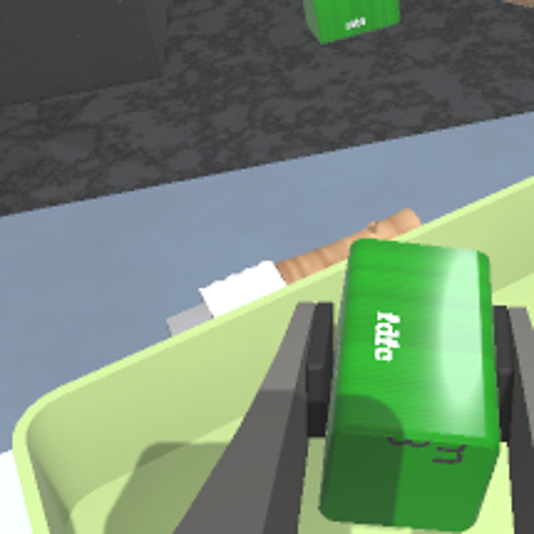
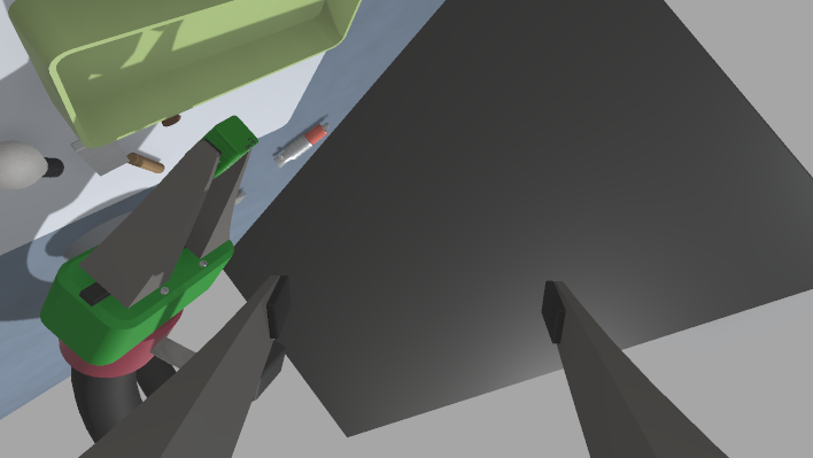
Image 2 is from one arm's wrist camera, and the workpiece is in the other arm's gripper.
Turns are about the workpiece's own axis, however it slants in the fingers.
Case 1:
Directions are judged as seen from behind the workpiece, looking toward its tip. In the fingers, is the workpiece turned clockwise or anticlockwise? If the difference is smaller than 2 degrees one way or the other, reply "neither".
clockwise
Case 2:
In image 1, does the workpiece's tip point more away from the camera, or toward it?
away
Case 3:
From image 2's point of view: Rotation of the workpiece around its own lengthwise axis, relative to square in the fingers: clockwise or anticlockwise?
anticlockwise
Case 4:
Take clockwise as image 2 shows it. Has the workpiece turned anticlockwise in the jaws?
yes
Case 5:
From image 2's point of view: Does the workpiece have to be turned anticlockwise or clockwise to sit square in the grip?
clockwise
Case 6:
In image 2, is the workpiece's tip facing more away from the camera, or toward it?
toward
